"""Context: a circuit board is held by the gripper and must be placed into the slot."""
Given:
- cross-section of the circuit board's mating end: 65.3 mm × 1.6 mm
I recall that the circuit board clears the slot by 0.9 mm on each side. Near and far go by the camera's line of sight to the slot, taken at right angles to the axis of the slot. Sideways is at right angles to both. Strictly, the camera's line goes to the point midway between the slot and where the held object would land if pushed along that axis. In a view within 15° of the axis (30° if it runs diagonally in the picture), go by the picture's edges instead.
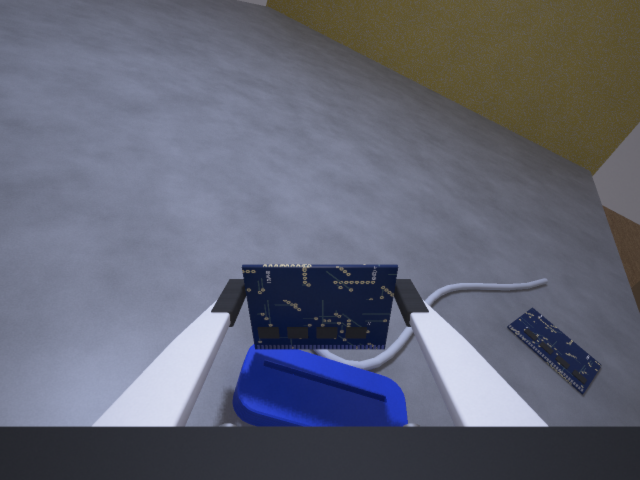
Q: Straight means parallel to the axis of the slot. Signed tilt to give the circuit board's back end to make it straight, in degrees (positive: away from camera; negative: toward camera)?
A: +10°

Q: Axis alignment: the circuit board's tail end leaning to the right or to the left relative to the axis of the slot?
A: left

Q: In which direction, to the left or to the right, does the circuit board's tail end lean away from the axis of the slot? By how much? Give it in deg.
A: left, 18 degrees

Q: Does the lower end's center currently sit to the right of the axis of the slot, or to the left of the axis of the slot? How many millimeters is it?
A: left, 11.4 mm

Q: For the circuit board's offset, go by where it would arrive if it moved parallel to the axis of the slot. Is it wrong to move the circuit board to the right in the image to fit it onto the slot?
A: No

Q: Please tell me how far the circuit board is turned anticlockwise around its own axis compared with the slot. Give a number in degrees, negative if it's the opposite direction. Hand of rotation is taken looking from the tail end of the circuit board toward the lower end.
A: 5

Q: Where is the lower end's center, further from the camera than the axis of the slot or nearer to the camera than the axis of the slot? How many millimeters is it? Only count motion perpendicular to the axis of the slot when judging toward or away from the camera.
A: further, 3.6 mm
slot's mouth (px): (326, 381)
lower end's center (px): (320, 348)
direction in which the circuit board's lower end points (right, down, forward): [0.00, 0.80, 0.60]
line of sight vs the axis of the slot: 39 degrees
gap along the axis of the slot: 13.6 mm
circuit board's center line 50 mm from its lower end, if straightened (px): (359, 279)
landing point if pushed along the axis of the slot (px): (311, 364)
